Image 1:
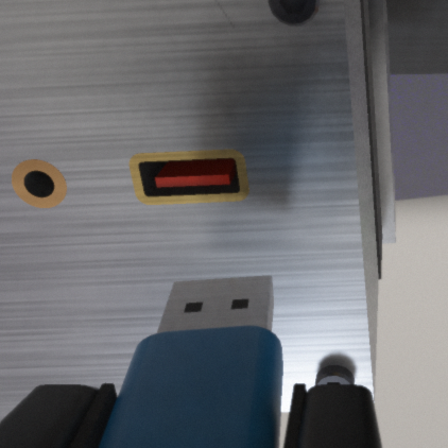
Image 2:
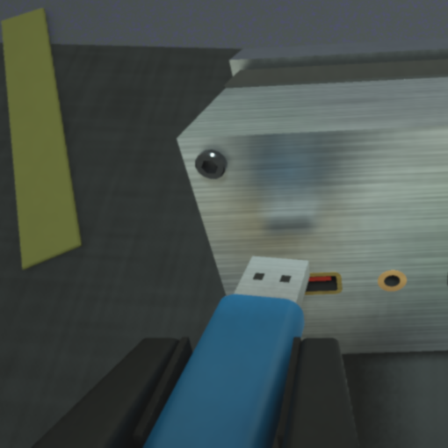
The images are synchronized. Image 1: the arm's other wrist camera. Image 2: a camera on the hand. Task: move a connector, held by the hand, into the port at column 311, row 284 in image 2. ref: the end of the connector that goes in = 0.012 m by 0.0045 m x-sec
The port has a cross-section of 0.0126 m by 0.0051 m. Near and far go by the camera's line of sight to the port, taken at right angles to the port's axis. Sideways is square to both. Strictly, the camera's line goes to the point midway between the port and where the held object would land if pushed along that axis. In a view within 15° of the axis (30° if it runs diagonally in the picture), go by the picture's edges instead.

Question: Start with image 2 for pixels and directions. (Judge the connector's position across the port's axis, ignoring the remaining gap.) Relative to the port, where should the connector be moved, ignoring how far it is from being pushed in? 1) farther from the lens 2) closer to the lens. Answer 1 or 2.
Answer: 1

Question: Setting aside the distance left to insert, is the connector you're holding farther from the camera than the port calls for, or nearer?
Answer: Nearer

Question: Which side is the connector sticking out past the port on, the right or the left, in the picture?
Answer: left

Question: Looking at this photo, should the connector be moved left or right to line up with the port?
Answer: It should be moved right.

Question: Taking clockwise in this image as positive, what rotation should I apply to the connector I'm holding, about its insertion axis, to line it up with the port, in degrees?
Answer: -2.9°

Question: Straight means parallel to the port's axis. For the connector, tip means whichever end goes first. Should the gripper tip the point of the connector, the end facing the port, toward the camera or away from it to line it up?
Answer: Away from it

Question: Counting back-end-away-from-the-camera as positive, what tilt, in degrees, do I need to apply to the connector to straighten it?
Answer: -1.6 degrees

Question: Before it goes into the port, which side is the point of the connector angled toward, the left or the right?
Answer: It's angled toward the right.

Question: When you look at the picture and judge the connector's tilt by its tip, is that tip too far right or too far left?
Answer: The tip is too far right.
